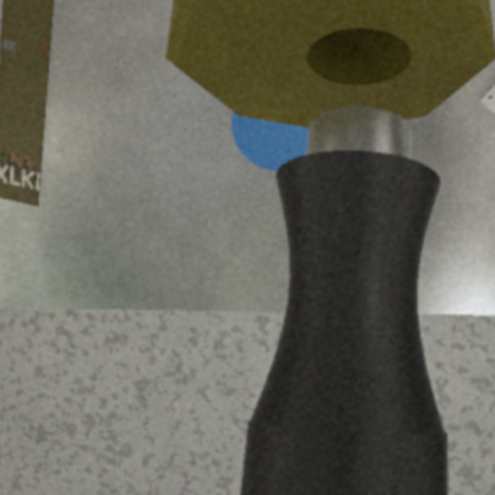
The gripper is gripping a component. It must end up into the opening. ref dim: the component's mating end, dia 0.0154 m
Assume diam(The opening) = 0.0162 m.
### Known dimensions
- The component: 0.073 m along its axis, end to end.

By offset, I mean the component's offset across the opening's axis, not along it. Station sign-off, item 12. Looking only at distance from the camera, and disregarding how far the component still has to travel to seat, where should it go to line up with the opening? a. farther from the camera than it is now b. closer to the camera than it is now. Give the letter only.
b
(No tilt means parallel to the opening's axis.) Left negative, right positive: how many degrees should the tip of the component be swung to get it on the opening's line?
-3°
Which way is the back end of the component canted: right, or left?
It's canted left.
